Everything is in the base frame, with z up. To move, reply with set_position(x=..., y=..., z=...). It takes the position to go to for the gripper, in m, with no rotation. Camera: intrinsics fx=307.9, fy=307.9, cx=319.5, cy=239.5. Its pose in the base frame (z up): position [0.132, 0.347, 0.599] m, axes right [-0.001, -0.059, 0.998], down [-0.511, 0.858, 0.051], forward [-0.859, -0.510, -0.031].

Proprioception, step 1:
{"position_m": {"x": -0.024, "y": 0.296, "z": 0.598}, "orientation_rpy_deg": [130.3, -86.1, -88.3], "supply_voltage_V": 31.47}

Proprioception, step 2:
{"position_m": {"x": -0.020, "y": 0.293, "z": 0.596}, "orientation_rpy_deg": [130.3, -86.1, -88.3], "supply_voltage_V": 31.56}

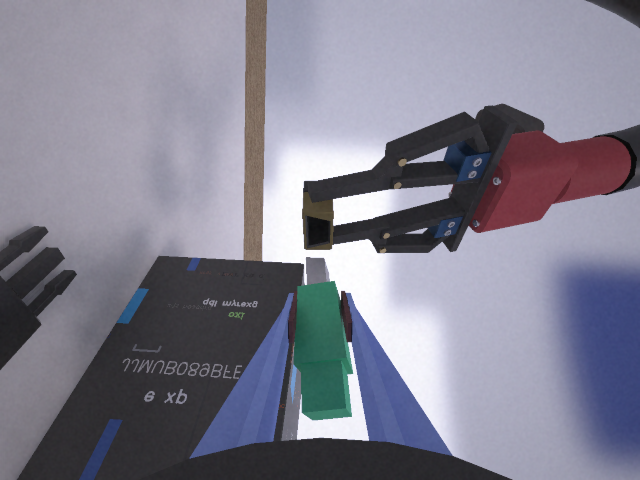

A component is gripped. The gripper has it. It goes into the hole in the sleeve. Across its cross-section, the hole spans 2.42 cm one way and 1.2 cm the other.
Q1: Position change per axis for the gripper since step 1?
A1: {"x": 0.004, "y": -0.003, "z": -0.002}
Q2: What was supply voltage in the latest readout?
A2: 31.56 V
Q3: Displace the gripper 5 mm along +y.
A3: set_position(x=-0.020, y=0.298, z=0.596)
